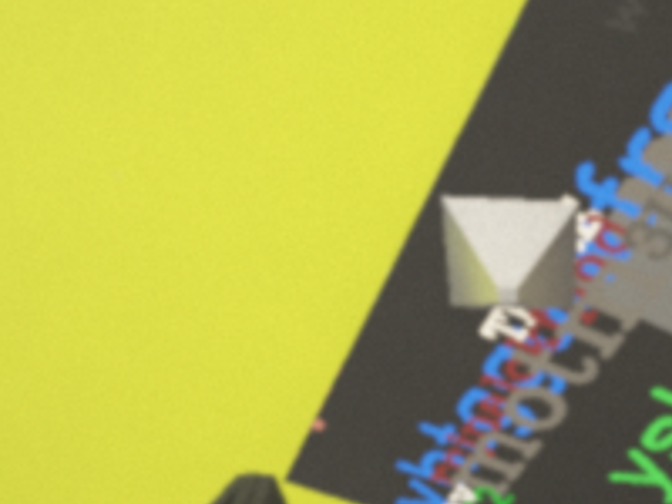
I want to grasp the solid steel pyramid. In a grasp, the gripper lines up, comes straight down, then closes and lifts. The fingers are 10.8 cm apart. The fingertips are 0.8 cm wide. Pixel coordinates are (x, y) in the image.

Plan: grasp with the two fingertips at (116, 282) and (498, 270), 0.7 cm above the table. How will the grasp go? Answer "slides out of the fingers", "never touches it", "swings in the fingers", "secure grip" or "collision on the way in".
collision on the way in
